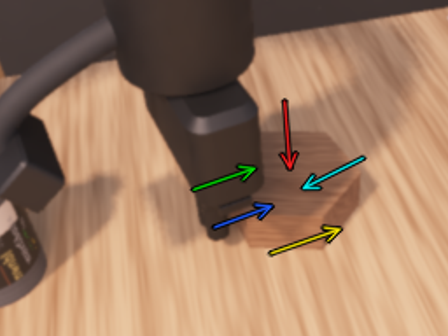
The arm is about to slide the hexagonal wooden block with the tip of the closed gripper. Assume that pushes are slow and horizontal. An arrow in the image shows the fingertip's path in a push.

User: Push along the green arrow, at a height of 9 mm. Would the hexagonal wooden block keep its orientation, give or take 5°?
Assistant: No.

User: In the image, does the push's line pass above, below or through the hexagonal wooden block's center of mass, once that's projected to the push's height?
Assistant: Above it

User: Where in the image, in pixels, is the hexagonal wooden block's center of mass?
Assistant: (289, 187)
